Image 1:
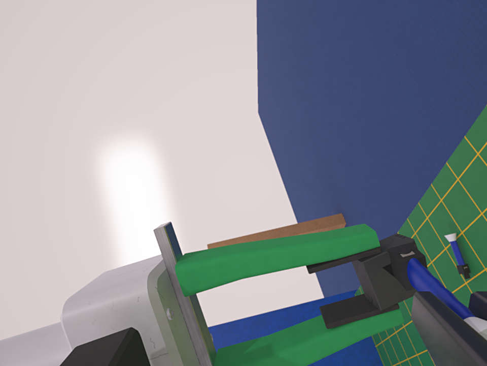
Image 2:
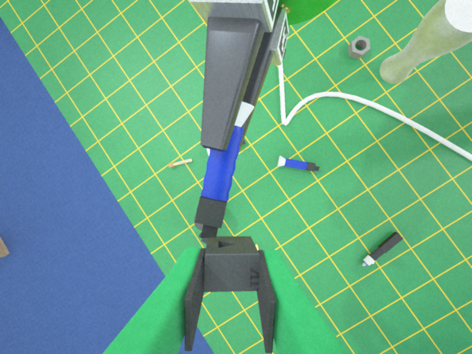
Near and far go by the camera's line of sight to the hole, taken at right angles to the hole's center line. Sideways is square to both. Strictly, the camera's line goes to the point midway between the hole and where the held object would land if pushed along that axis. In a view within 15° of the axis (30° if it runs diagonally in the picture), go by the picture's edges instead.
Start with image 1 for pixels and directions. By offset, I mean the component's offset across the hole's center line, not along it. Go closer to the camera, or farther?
Farther.
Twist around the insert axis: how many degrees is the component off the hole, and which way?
5°, clockwise
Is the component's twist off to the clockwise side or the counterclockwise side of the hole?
clockwise
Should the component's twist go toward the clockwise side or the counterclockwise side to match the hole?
counterclockwise
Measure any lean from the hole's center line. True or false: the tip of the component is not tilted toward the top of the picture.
False
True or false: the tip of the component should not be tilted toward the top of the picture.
True
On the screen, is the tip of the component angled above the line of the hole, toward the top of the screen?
Yes
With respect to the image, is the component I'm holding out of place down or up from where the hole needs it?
up
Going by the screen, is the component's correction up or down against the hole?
The correction is down on the screen.
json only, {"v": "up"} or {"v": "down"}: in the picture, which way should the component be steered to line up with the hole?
{"v": "down"}
